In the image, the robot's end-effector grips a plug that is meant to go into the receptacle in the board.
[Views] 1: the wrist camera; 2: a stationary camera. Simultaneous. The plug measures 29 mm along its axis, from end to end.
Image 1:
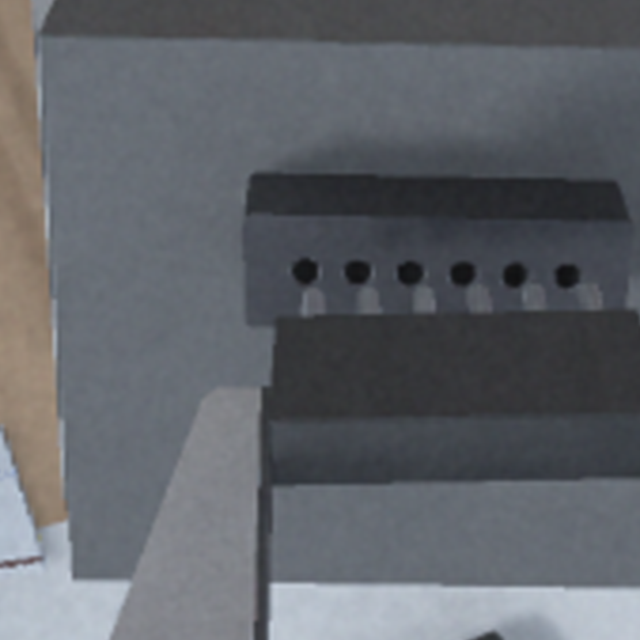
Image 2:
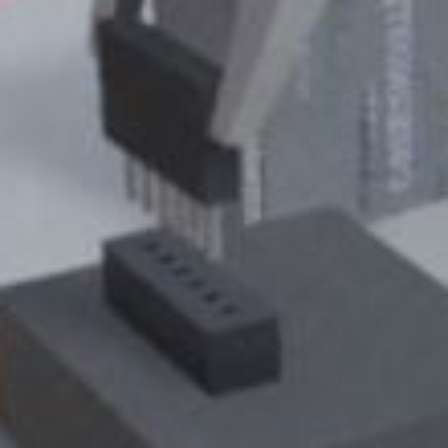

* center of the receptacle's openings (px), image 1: (436, 275)
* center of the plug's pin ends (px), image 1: (450, 295)
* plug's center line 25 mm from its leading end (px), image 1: (466, 427)
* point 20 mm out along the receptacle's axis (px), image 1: (446, 371)
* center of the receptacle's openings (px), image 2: (187, 276)
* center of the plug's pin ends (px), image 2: (172, 228)
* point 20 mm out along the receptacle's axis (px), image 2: (182, 154)
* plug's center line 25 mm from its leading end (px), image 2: (165, 71)
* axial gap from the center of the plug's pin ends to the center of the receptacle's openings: 8.1 mm
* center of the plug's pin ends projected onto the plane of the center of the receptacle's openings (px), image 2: (174, 277)
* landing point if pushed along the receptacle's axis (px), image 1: (446, 258)

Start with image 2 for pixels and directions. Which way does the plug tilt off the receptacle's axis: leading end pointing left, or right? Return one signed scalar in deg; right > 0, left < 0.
0.0

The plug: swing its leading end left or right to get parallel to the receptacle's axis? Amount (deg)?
0.0 deg

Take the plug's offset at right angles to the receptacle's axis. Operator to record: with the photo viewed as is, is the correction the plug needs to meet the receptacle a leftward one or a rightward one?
Rightward

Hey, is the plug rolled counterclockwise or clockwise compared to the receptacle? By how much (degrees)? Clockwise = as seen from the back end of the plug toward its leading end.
counterclockwise, 2.4 deg
